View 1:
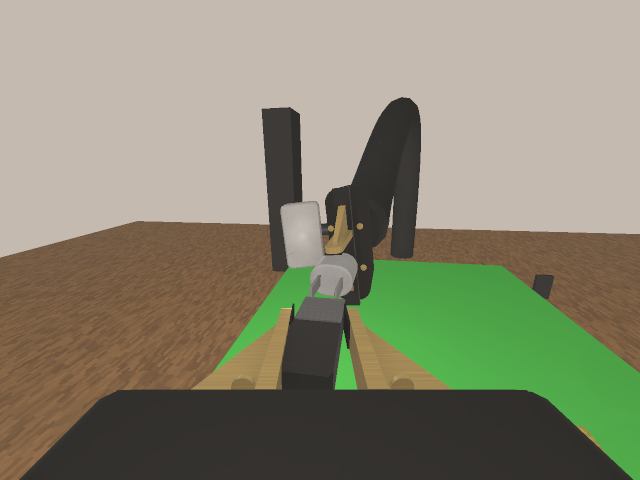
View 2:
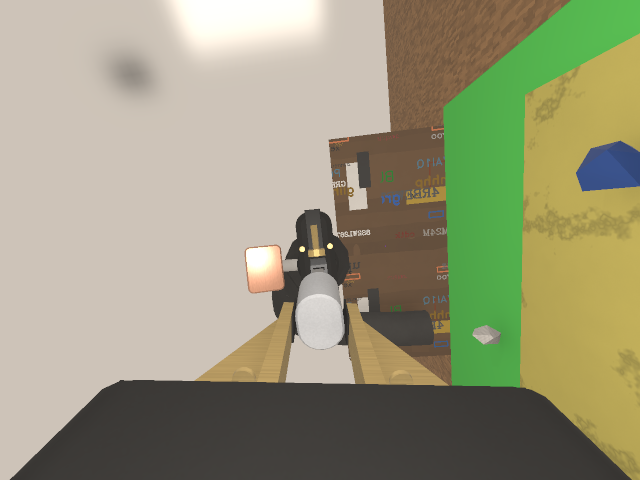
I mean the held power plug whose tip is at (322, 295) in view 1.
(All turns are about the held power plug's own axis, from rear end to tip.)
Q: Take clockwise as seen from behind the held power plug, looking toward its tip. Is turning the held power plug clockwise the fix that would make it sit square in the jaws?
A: yes

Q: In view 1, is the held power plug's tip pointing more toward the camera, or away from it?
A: toward

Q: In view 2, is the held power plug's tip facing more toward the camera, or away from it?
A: away

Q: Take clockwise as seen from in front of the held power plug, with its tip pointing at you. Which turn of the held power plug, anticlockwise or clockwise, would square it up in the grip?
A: anticlockwise
